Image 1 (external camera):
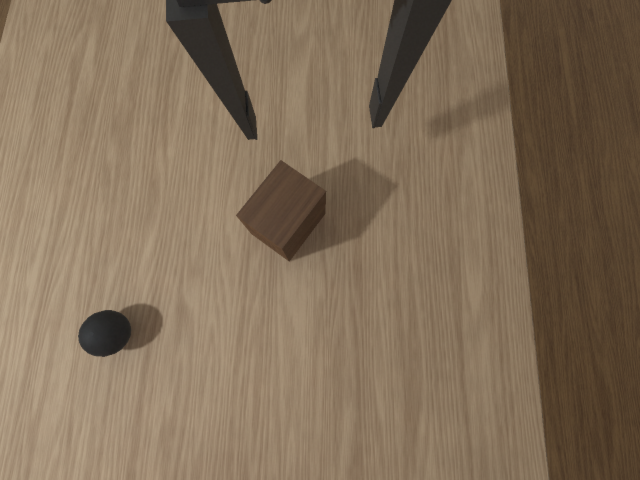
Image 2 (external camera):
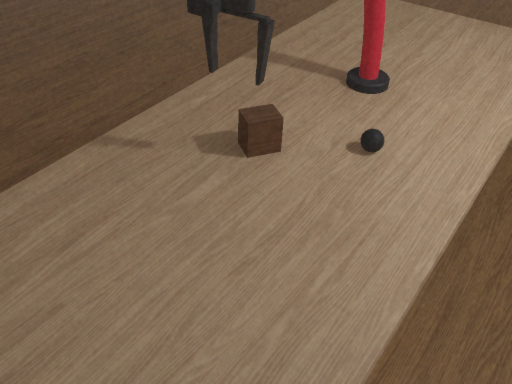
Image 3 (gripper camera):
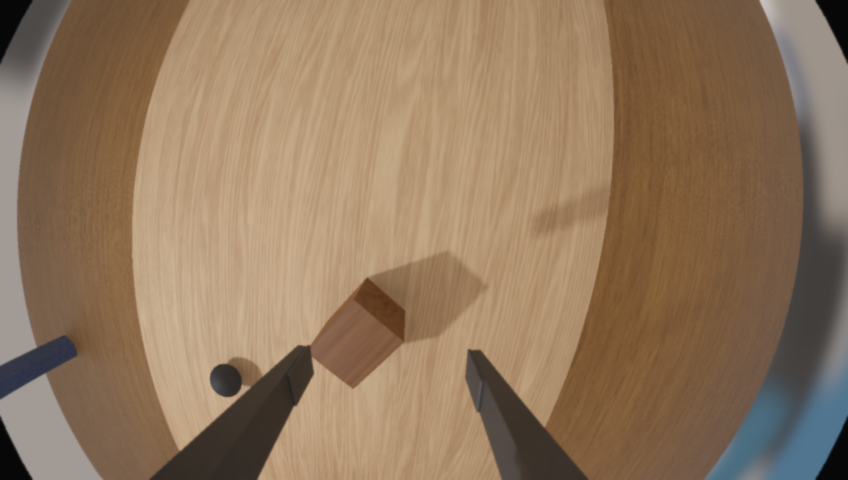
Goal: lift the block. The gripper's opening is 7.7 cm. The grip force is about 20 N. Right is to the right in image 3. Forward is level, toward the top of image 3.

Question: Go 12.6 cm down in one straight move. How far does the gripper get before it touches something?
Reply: About 7.1 cm
